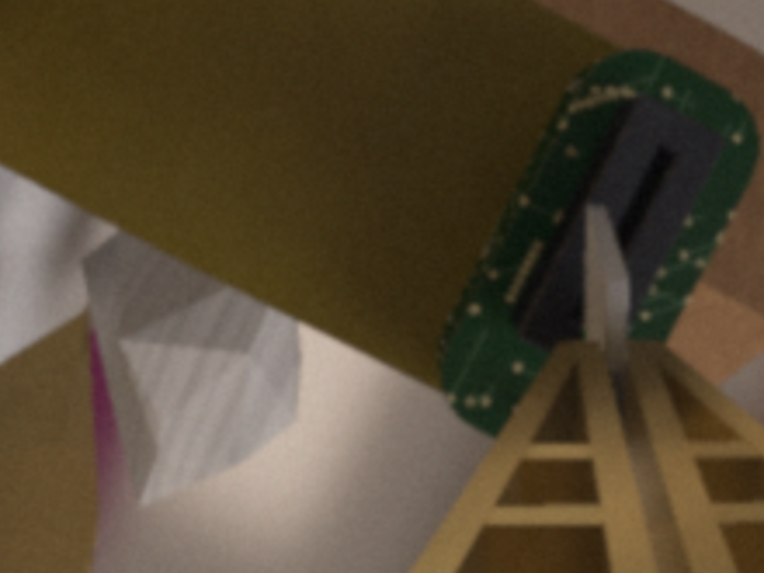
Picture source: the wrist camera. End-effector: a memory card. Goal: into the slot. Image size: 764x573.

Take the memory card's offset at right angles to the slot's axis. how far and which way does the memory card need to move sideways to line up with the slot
4.1 mm right
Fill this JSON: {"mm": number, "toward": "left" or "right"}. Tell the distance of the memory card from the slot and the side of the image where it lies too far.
{"mm": 4.1, "toward": "left"}
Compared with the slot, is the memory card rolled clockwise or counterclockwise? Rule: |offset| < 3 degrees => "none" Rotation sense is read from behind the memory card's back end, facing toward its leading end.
Counterclockwise
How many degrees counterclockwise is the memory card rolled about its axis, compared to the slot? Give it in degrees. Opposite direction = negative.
28
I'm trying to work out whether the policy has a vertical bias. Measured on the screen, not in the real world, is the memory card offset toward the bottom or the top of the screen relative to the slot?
Bottom
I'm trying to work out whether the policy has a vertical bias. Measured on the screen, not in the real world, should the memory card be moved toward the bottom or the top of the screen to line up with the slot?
Top
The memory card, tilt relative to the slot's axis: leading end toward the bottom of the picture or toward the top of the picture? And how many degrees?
10 degrees up
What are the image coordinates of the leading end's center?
[593, 300]
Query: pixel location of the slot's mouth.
[623, 236]
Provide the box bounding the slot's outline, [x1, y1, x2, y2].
[569, 145, 676, 327]
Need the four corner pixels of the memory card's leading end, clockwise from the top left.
[586, 204], [604, 204], [600, 390], [583, 390]
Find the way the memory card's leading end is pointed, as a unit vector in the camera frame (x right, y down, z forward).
[0.00, -0.26, 0.97]
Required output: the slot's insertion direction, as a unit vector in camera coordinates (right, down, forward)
[-0.09, -0.09, 0.99]
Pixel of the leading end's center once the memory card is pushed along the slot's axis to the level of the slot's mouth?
[590, 297]
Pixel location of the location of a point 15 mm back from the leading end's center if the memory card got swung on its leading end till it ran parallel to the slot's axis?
[615, 318]
